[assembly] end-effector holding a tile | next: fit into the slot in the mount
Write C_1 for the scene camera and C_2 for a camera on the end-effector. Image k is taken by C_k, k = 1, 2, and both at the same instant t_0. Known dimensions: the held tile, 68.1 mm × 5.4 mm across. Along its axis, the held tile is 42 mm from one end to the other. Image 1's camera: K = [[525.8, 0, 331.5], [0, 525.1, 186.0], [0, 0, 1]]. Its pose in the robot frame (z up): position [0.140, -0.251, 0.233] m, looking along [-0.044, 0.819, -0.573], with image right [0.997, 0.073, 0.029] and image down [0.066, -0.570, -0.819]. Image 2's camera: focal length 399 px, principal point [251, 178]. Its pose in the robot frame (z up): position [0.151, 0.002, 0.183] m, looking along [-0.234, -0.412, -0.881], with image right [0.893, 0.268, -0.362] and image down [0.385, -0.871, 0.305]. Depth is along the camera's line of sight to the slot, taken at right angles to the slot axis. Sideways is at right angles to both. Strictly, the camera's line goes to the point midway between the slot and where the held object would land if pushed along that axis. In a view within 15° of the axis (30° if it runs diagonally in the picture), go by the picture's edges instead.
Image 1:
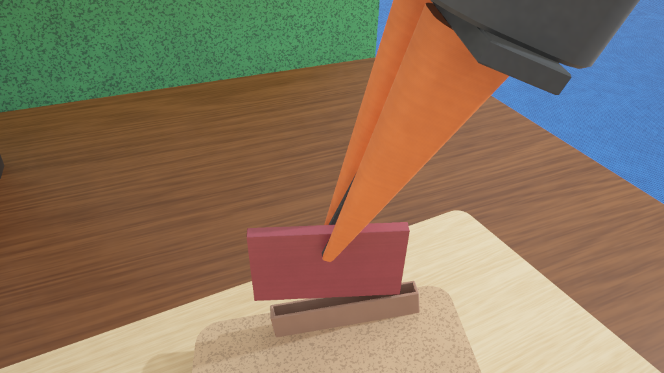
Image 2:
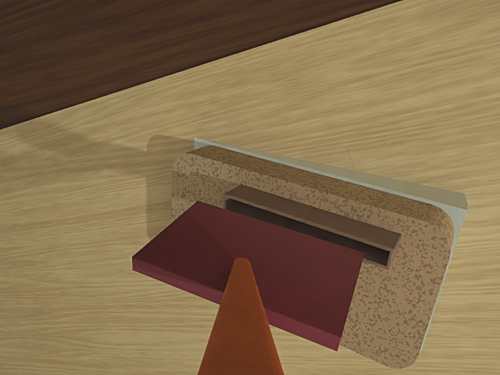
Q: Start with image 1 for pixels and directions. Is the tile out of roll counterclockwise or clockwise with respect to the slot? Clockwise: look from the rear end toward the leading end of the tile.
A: clockwise
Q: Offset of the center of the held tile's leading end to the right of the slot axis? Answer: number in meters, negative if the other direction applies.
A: -0.0072
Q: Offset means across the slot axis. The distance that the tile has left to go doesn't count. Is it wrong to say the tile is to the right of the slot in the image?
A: Yes
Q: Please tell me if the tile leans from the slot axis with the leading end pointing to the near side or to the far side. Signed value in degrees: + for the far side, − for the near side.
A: +5
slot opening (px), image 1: [343, 299]
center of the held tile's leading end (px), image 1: [327, 293]
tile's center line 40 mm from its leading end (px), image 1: [328, 233]
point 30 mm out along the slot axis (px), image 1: [336, 253]
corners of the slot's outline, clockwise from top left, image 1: [272, 306], [412, 282], [415, 291], [273, 316]
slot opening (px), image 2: [298, 228]
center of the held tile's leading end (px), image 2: [274, 230]
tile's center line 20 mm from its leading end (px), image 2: [255, 259]
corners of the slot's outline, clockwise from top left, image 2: [226, 197], [389, 251], [385, 266], [225, 210]
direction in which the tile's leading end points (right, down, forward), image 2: [0.39, -0.38, 0.84]
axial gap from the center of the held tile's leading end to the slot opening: 0.0065 m
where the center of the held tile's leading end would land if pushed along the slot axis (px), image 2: [282, 224]
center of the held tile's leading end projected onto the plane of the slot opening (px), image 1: [329, 302]
